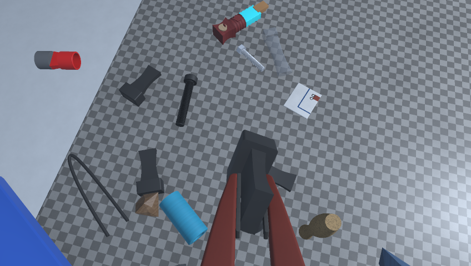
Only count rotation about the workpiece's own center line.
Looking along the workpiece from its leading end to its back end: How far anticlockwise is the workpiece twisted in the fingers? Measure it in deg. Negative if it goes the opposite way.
19
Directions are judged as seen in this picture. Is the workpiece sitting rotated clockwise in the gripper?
yes
